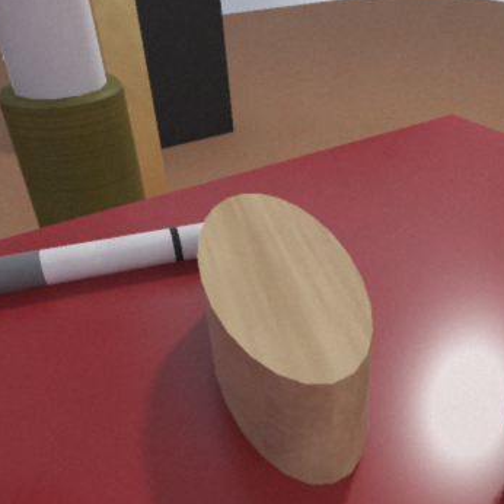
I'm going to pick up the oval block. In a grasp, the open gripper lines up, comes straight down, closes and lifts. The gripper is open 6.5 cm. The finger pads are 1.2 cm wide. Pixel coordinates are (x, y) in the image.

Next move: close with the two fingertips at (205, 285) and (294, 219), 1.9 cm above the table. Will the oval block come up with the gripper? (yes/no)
no
